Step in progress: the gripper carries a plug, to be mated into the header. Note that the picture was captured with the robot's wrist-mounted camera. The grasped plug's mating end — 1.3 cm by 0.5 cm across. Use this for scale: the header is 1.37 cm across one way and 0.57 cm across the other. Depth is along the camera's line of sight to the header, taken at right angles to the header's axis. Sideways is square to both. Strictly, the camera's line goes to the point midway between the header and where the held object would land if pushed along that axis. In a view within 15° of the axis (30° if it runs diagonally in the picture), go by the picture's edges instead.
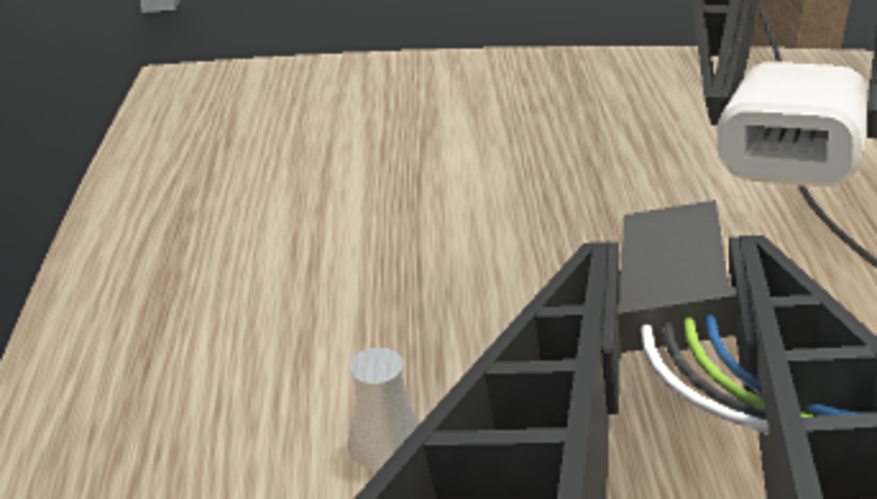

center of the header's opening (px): x=786, y=143
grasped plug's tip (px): x=672, y=222
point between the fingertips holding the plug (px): x=675, y=268
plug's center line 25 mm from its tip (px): x=677, y=317
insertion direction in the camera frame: [0.25, -0.49, 0.83]
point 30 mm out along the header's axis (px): x=753, y=225
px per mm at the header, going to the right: 6.1
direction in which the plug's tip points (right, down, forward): [-0.02, -0.50, 0.87]
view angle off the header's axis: 24°
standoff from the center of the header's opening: 29 mm
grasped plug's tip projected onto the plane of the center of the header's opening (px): x=717, y=143
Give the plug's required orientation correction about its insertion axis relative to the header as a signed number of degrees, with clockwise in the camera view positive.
7°
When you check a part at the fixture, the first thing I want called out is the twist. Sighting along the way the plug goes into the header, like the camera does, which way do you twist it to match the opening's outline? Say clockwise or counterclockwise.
clockwise
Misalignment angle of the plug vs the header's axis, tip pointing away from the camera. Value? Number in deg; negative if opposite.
7
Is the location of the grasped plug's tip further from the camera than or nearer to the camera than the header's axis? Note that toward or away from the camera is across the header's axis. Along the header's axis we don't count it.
further
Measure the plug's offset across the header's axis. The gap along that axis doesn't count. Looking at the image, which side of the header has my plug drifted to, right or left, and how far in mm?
Left, 10 mm
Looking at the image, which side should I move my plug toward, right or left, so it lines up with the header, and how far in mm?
Right, 10 mm
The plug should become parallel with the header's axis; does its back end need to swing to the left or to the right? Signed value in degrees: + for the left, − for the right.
15
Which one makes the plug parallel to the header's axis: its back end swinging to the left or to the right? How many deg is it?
left, 15°
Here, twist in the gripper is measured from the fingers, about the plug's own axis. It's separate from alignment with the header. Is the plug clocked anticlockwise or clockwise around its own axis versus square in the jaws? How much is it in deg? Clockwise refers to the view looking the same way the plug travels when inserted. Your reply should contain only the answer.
anticlockwise, 7°
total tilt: 16°
